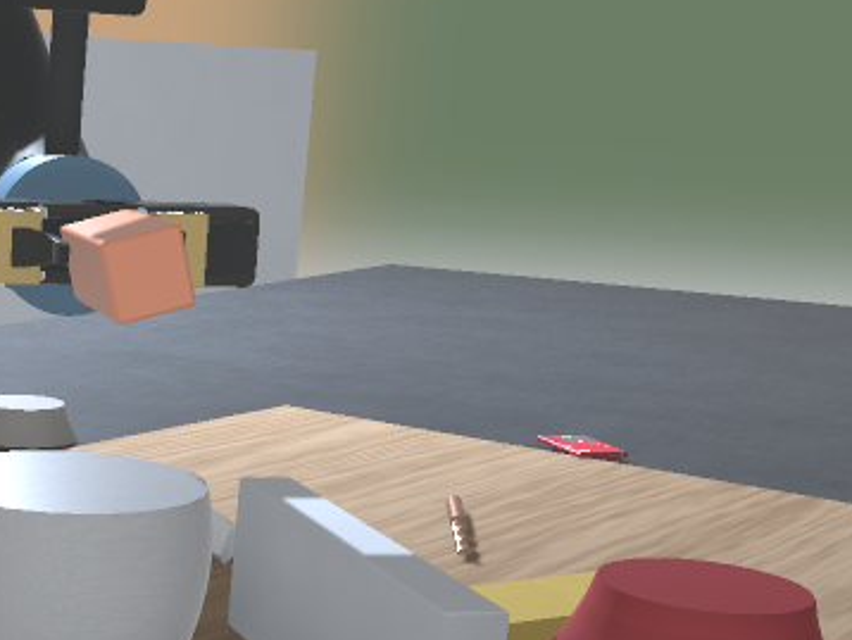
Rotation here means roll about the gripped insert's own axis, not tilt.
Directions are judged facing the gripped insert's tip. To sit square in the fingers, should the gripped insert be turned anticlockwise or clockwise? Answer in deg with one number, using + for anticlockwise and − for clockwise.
-15
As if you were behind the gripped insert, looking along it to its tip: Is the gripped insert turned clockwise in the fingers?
Yes
